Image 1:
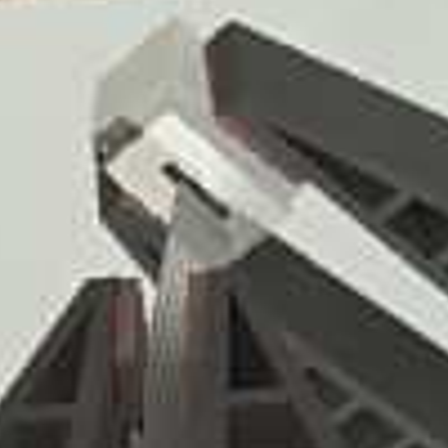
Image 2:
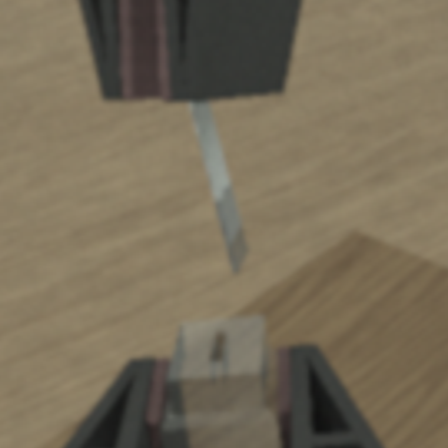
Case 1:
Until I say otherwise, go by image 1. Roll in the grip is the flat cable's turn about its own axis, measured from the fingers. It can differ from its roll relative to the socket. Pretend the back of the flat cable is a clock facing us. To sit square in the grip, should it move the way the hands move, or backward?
It should move the way the hands move, 32°.

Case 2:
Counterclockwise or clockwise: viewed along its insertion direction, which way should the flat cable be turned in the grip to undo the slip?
It should be turned clockwise in the grip.

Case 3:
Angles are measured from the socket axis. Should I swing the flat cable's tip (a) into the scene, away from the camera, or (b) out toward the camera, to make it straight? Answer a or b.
a

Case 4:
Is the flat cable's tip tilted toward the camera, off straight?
Yes.

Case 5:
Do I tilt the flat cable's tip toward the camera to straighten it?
No.

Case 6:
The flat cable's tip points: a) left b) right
b

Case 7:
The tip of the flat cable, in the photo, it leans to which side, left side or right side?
right

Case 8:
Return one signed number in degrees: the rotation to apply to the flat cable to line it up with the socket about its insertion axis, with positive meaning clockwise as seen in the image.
-7

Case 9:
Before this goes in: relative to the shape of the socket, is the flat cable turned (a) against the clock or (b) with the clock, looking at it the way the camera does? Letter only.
b

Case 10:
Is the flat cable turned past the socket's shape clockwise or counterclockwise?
clockwise

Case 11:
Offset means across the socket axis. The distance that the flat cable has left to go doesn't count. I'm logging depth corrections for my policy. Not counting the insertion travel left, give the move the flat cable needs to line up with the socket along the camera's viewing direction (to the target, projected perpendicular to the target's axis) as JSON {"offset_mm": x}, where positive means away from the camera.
{"offset_mm": 4.9}

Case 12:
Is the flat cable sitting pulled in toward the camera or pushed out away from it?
Pulled in toward the camera, 4.9 mm.

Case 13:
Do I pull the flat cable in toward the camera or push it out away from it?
Push it out away from the camera, 4.9 mm.

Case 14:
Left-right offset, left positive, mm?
-1.1 mm

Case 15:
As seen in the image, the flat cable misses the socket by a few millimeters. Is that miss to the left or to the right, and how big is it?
To the right, 1.1 mm
